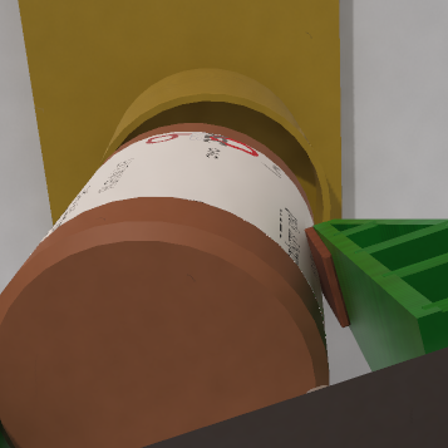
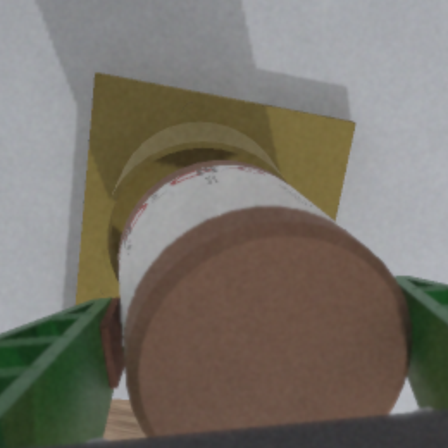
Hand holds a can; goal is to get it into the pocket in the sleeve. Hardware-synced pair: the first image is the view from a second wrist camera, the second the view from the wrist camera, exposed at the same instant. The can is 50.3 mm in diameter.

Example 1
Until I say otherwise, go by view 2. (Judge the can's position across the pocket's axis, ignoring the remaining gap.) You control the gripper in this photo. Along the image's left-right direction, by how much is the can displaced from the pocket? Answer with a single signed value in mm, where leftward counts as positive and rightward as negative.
-3.3 mm

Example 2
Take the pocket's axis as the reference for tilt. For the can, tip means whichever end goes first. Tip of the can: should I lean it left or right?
Right.
